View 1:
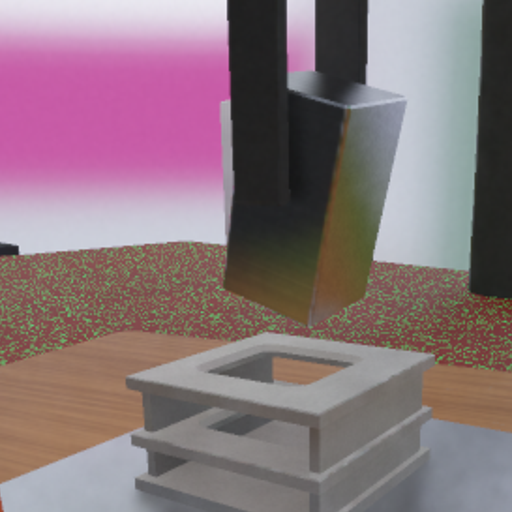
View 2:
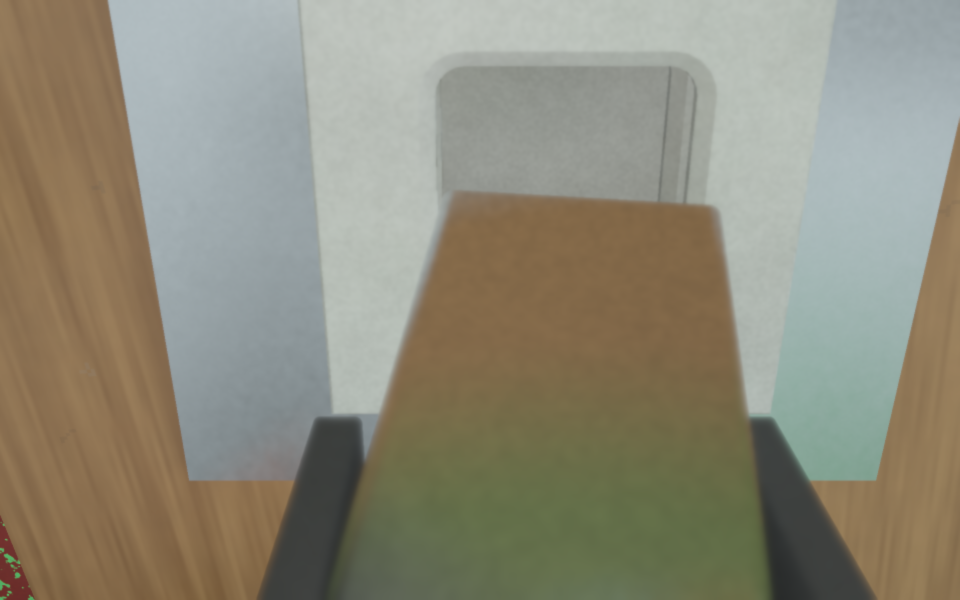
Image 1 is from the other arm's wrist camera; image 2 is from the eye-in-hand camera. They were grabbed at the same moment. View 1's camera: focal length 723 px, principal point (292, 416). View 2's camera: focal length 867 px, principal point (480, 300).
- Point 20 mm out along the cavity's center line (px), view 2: (579, 254)
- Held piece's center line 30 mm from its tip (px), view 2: (555, 527)
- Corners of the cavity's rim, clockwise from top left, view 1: (196, 368), (266, 344), (360, 357), (296, 385)

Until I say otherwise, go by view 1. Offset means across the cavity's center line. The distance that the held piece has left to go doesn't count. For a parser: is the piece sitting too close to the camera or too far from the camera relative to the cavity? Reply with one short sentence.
It is too close to the camera.

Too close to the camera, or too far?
Too close.
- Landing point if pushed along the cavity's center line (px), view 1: (295, 365)

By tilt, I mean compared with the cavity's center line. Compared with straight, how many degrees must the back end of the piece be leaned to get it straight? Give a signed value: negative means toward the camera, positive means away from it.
+16°

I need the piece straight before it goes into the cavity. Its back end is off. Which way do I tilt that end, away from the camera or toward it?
Away from the camera.
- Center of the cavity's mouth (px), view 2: (563, 198)
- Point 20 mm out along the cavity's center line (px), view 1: (278, 291)
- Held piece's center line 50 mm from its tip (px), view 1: (326, 94)

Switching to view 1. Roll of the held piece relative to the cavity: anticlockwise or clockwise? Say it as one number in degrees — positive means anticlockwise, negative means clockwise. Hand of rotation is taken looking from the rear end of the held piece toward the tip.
0
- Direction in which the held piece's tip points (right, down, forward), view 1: [-0.14, 0.82, 0.56]
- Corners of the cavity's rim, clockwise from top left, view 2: (433, 68), (703, 68), (678, 312), (438, 312)

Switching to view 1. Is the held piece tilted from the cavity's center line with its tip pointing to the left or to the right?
Left

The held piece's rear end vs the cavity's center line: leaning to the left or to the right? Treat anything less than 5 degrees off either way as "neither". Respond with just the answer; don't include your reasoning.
Right
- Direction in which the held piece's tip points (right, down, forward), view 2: [0.13, -0.65, 0.75]
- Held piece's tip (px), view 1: (294, 293)
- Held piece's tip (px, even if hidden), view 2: (573, 300)
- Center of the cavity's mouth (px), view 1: (280, 362)
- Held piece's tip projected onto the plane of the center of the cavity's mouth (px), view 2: (558, 237)
